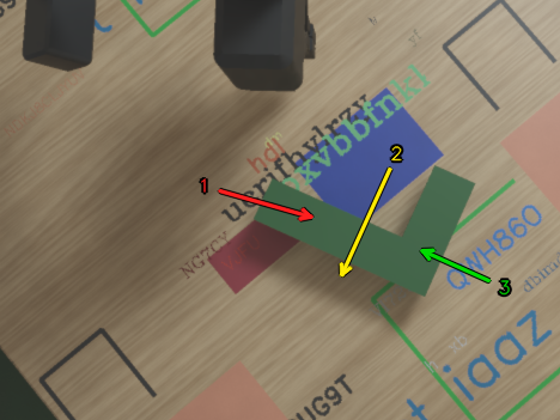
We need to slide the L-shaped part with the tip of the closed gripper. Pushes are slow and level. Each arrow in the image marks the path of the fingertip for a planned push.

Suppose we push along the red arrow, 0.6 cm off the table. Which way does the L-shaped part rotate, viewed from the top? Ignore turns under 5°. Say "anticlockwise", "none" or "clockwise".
none
